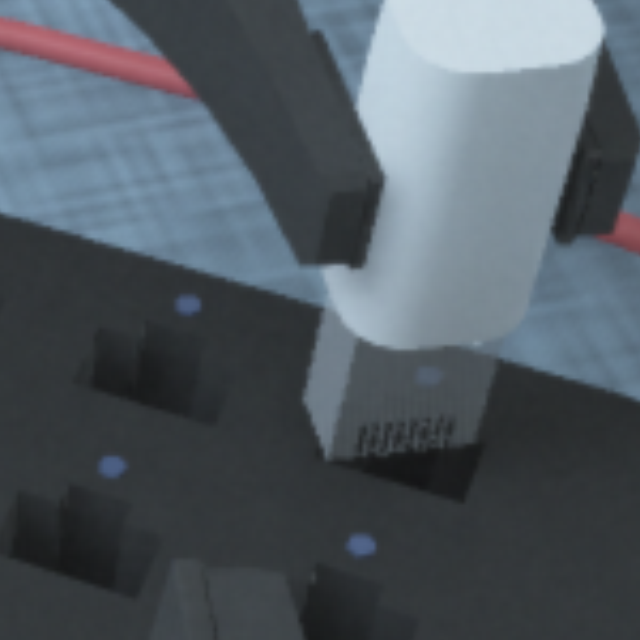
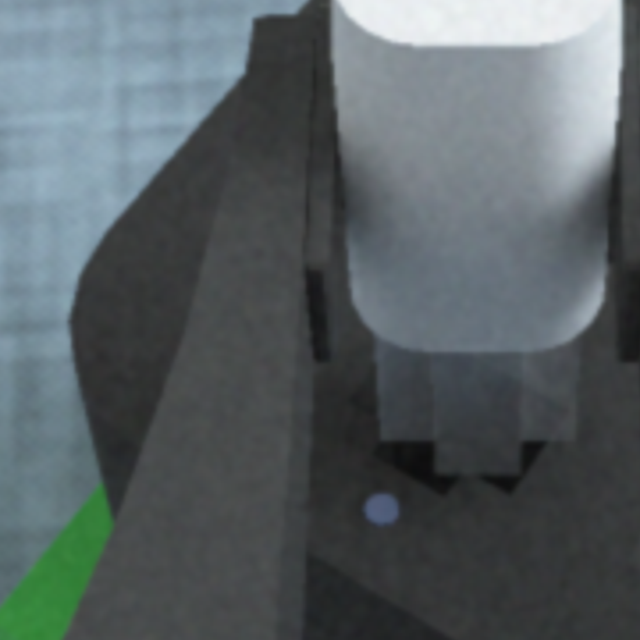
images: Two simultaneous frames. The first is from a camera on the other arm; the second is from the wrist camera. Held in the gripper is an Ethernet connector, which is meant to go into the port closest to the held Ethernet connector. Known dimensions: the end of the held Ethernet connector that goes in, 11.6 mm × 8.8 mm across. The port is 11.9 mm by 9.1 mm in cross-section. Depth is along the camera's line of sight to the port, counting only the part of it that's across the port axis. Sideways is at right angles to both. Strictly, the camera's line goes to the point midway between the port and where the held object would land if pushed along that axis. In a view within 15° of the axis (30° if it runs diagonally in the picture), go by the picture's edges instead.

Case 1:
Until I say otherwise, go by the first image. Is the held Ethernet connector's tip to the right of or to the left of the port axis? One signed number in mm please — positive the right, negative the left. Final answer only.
-1

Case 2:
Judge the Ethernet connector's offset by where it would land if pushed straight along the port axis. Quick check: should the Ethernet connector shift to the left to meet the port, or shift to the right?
It should shift to the right.

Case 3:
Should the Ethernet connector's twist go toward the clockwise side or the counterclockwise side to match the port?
clockwise

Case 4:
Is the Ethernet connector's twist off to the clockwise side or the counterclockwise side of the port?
counterclockwise

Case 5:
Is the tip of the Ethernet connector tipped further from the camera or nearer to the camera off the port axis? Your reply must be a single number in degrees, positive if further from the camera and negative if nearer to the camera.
0
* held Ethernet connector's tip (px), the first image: (387, 422)
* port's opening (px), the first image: (399, 450)
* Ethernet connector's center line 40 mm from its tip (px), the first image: (487, 38)
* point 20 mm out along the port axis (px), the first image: (446, 273)
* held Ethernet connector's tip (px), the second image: (478, 394)
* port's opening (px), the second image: (458, 405)
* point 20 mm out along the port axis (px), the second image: (455, 225)
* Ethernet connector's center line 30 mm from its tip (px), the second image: (477, 100)
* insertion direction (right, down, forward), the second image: [0.00, 0.65, 0.76]
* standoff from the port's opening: 3 mm
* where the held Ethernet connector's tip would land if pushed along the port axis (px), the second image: (478, 416)
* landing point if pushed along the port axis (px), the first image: (381, 445)
